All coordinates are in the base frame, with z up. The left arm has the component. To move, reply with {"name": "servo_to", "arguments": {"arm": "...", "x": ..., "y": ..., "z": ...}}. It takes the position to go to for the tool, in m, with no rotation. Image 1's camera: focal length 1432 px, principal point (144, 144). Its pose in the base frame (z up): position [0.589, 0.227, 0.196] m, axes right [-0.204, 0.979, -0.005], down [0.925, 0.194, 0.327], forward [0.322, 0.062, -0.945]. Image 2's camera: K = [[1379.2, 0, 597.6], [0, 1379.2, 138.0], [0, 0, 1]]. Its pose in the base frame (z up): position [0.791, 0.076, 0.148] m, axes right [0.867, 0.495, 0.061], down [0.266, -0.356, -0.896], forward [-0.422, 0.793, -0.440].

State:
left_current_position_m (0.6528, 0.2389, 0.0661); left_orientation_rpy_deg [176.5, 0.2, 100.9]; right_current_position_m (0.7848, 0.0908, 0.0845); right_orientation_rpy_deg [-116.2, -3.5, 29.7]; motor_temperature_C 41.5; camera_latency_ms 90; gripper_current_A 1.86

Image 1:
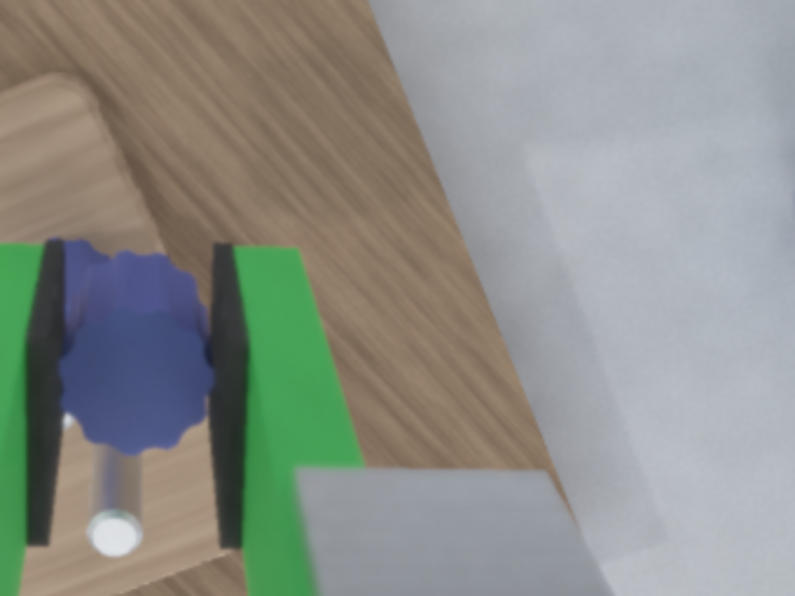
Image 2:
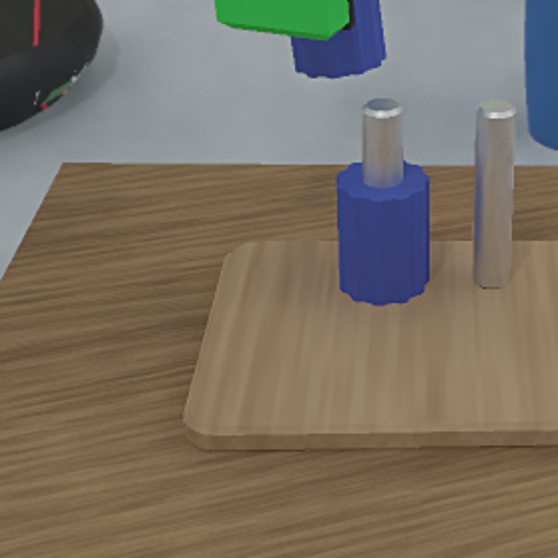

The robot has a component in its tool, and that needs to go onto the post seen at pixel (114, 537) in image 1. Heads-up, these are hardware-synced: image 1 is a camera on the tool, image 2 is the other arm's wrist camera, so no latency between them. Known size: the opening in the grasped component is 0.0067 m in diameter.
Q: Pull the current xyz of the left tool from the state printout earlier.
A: (0.6528, 0.2389, 0.0661)
